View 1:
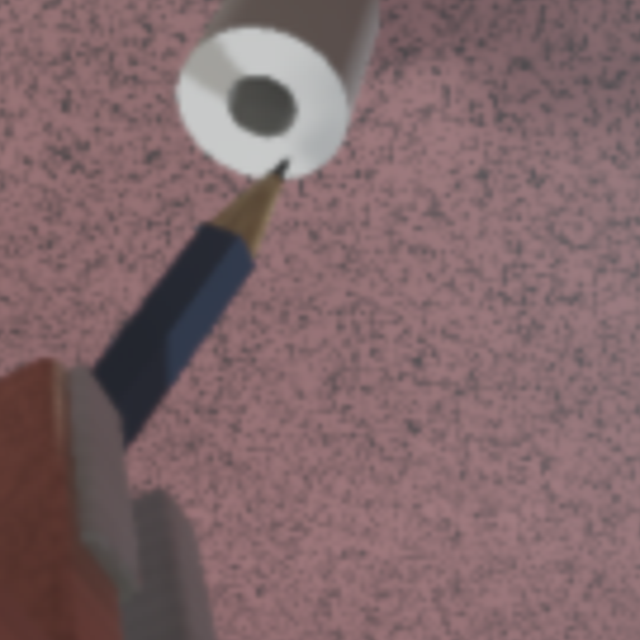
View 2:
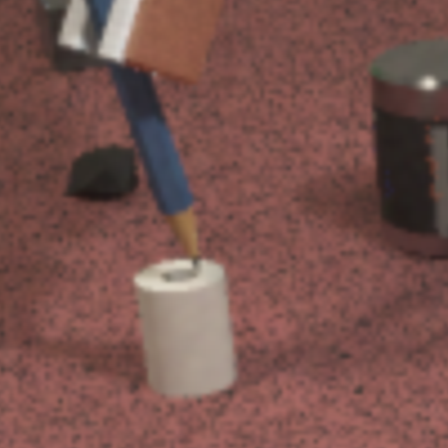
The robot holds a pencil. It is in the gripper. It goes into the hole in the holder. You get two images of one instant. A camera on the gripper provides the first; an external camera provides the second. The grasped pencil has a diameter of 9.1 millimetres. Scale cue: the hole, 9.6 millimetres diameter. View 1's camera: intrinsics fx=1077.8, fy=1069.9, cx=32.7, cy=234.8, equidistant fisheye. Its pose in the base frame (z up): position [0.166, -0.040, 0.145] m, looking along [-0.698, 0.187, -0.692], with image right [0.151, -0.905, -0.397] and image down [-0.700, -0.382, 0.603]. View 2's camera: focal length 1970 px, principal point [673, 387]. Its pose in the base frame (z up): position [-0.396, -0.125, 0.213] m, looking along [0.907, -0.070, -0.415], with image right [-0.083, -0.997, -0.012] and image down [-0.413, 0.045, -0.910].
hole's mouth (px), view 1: [261, 106]
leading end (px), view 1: [287, 159]
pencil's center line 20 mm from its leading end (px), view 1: [217, 259]
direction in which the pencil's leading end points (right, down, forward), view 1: [0.56, -0.63, 0.54]
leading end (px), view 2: [198, 270]
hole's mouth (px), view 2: [180, 275]
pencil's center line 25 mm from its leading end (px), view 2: [169, 185]
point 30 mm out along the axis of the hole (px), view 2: [166, 164]
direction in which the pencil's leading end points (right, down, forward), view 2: [0.16, 0.82, 0.55]
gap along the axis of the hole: 2.7 mm
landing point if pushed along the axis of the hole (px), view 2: [199, 280]
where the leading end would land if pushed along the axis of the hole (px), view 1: [292, 148]

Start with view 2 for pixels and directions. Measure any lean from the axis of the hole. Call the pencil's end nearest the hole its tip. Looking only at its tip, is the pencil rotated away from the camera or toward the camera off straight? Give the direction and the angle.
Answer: Away from the camera, 7°

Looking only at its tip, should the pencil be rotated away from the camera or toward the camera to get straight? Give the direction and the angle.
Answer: Toward the camera, 7°

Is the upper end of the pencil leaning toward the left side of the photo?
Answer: Yes

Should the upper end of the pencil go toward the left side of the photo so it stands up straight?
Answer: No

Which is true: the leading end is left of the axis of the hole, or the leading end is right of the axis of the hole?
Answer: right

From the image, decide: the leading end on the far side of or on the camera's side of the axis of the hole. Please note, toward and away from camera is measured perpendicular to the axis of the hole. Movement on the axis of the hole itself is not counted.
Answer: camera's side

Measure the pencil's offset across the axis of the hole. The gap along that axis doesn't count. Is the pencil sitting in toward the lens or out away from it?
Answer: in

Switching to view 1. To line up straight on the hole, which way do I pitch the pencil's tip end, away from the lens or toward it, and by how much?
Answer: Away from the lens, 9°
